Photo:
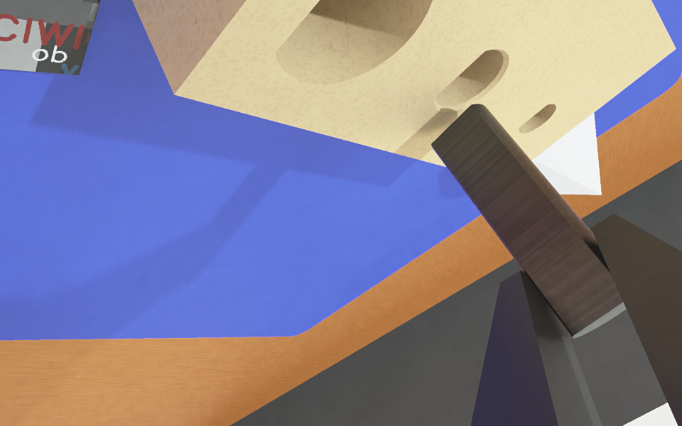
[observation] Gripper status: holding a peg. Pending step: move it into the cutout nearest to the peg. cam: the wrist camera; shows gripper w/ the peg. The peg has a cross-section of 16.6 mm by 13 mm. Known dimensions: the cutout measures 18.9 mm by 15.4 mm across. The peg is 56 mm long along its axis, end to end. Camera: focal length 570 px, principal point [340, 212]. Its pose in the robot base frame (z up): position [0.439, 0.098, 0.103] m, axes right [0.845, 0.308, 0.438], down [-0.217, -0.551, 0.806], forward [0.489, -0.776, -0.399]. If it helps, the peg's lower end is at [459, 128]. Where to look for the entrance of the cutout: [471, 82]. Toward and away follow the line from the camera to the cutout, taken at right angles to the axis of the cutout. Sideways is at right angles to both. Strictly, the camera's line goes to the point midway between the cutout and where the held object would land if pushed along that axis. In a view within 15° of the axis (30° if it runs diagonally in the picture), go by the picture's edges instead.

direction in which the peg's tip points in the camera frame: [-0.45, -0.76, 0.47]
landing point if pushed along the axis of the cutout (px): [448, 112]
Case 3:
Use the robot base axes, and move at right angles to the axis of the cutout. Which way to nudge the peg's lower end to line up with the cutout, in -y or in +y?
+y
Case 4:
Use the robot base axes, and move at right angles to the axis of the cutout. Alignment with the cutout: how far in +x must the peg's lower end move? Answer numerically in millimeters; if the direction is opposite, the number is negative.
1.4
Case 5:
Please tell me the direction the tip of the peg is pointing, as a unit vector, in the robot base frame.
[0.02, -0.08, -1.00]
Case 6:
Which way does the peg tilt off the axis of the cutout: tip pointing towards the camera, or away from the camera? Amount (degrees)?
away, 4°
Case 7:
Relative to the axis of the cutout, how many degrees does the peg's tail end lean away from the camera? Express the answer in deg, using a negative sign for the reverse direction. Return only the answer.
-4
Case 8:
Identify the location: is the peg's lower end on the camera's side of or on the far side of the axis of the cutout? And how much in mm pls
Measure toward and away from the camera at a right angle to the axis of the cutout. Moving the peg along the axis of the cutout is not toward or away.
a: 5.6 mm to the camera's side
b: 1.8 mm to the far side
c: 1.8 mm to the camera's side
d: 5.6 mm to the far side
d
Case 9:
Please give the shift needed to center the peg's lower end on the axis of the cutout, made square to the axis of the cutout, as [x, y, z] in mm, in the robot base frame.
[1.4, 10.3, 0.0]
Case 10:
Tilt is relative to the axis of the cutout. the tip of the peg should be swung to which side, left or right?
right
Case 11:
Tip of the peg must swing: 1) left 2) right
2
